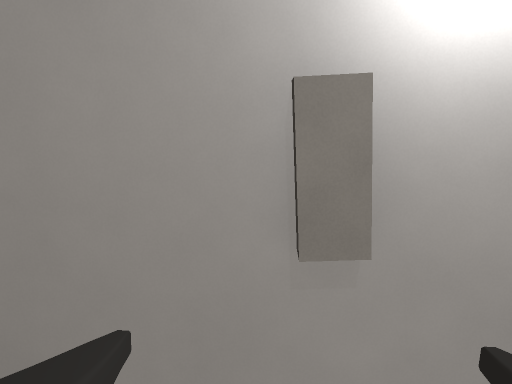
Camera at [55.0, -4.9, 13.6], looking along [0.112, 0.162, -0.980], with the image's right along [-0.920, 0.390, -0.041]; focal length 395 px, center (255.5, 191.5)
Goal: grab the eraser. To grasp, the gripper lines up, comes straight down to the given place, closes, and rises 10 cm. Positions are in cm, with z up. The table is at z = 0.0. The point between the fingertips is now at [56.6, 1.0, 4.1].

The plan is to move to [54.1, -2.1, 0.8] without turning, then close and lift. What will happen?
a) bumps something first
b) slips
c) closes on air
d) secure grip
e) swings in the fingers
d
